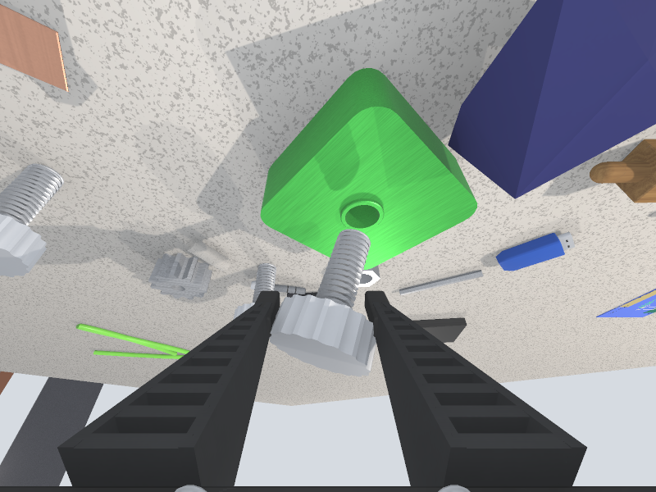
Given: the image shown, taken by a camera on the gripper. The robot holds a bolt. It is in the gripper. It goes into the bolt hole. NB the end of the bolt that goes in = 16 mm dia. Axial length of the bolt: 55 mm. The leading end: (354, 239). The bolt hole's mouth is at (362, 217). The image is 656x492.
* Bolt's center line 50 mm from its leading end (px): (321, 343)
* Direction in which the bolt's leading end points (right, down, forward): [0.31, -0.77, 0.55]

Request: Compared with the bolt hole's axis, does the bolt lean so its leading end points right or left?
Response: Right

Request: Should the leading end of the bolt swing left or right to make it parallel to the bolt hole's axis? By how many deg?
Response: Left, 18°
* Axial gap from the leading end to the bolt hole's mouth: 11 mm
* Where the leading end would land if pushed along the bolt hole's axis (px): (352, 221)

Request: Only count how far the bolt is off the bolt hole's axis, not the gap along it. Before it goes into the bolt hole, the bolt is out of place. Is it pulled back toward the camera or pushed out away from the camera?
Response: Pushed out

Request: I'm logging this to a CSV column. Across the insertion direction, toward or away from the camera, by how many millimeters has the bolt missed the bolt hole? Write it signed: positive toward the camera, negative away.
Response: -2
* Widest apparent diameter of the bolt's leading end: 31 px
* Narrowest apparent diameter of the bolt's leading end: 19 px
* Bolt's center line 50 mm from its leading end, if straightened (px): (364, 349)

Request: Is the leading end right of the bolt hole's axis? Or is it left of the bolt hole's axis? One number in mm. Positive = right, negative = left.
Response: -5
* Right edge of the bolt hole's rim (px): (379, 215)
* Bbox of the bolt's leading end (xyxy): [339, 229, 369, 249]
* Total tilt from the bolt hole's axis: 18°
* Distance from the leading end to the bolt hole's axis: 5 mm
